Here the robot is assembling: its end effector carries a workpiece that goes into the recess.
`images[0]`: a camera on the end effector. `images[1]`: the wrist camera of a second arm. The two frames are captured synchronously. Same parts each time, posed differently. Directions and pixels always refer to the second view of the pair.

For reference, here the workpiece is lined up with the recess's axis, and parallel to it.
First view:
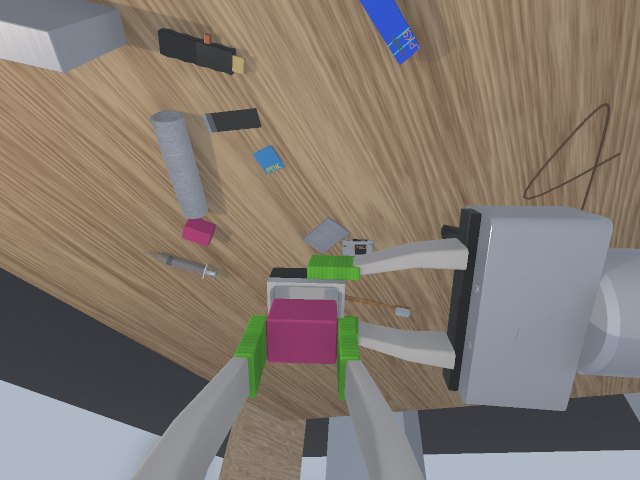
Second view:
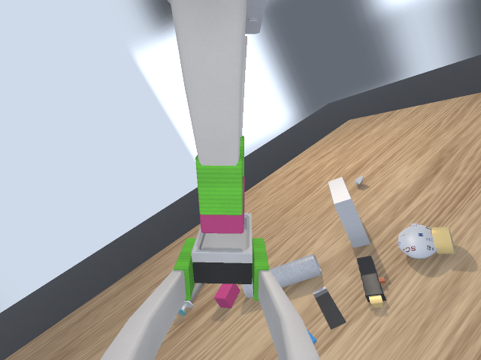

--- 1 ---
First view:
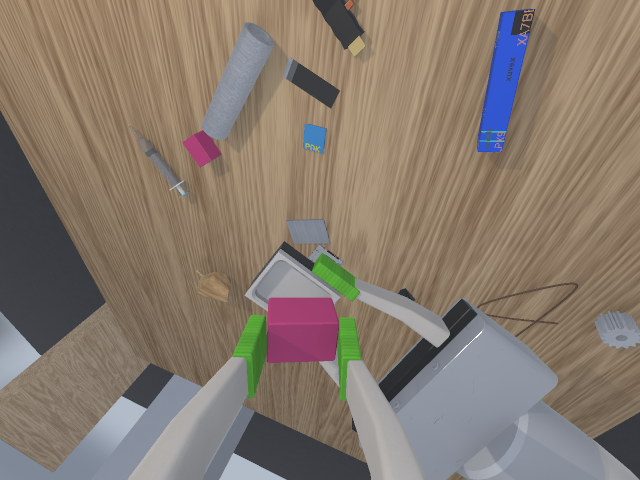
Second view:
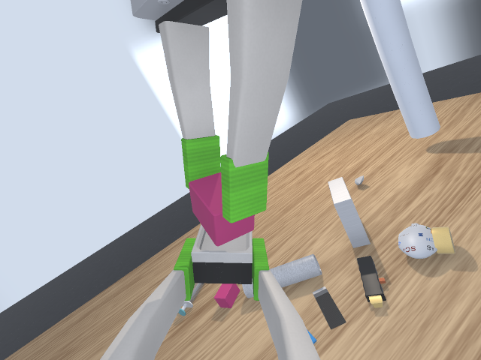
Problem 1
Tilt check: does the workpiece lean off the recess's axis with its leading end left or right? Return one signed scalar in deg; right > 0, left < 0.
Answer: 1
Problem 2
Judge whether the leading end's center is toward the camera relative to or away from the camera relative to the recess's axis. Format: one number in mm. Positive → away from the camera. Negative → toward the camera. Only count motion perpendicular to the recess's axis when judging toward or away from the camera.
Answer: -6.9
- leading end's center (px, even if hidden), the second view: (222, 220)
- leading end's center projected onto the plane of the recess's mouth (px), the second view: (222, 236)
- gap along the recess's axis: 11.5 mm

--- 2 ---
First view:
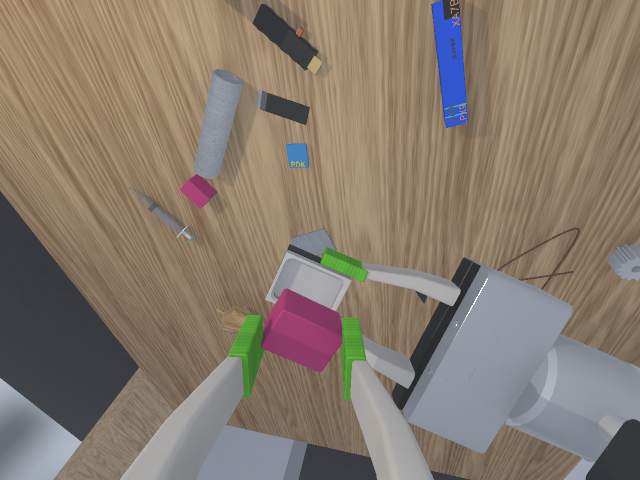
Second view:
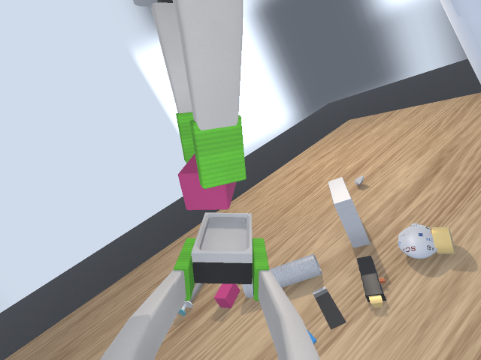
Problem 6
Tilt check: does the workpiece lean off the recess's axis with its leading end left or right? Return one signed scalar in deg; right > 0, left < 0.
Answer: 6
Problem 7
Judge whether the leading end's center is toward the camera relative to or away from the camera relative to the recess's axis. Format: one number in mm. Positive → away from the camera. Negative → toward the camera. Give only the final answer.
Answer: 0.8
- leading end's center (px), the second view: (213, 194)
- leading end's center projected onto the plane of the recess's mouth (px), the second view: (215, 229)
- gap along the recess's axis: 24.9 mm

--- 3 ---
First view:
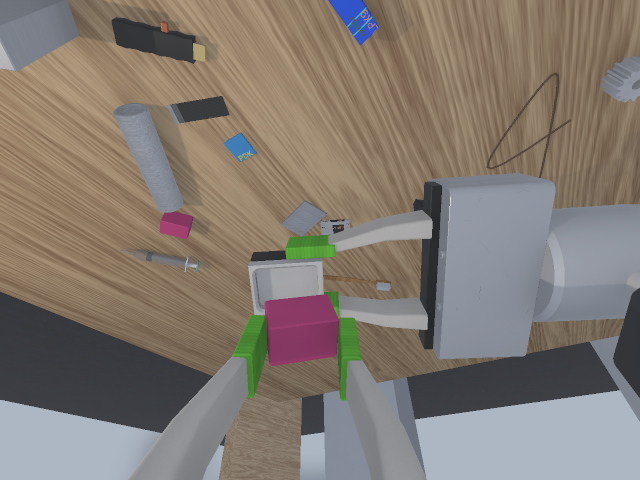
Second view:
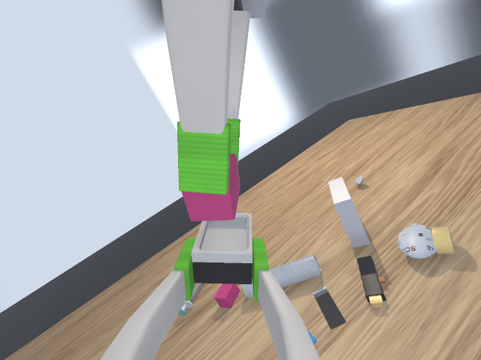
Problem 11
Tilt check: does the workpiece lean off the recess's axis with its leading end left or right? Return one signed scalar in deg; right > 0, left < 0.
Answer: 8
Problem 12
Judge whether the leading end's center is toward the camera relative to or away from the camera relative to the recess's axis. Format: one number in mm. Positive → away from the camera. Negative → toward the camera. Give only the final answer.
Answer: -5.0
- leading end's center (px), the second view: (217, 201)
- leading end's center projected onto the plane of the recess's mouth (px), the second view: (219, 235)
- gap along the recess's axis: 22.9 mm

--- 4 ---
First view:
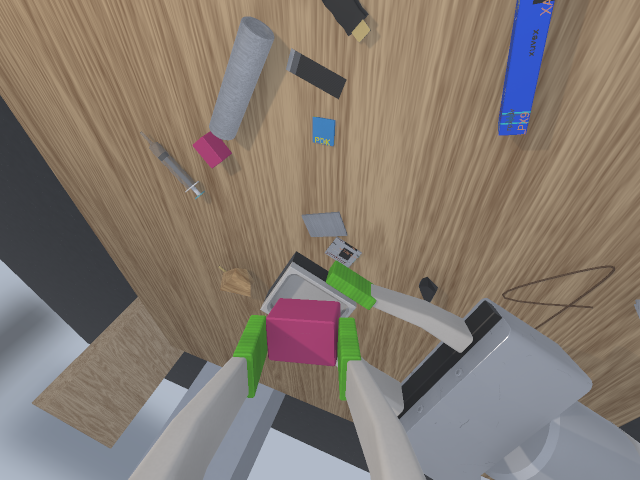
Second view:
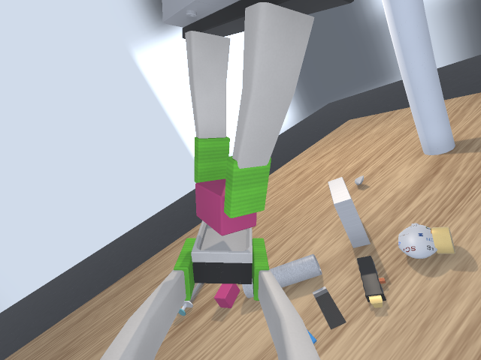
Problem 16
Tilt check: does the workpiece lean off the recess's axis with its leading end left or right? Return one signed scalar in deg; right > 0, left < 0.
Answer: -1
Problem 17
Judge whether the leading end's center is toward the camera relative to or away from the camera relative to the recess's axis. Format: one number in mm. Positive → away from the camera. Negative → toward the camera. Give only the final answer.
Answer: -2.3
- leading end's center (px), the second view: (225, 220)
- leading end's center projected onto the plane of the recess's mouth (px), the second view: (225, 232)
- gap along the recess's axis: 8.1 mm
